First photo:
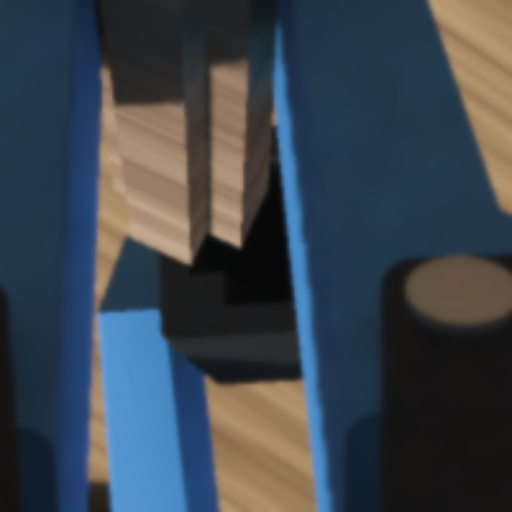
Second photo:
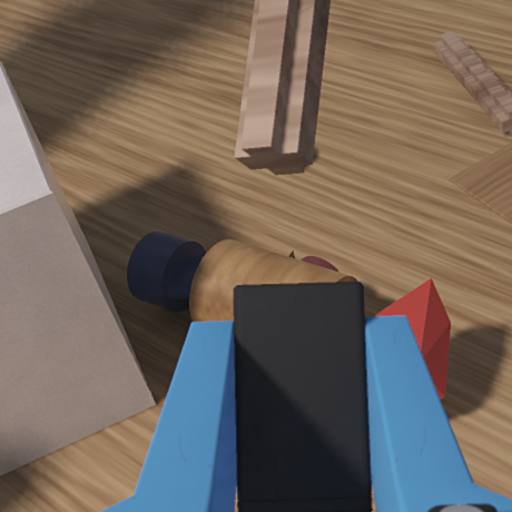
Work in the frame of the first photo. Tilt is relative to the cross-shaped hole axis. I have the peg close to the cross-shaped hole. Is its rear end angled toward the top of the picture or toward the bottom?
Top
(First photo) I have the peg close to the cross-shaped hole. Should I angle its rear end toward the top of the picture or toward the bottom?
Bottom
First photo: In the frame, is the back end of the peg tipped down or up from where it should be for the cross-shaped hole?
up
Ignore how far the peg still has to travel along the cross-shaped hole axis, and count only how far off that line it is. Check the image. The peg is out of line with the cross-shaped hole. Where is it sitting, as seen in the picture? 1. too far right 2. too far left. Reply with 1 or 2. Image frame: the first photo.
2
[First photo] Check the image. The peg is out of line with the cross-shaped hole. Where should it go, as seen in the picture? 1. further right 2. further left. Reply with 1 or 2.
1
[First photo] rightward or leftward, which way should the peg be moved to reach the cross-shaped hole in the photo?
rightward
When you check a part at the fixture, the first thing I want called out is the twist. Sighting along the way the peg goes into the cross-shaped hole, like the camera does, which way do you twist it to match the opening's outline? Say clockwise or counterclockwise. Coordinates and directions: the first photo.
counterclockwise
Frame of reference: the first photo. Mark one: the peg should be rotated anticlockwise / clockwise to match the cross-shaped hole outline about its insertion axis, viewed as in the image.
anticlockwise
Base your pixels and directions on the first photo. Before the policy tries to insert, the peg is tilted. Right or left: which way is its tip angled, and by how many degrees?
Left, 7.6 degrees
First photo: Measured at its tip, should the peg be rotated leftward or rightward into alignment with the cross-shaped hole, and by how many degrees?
Rightward, 7.6°
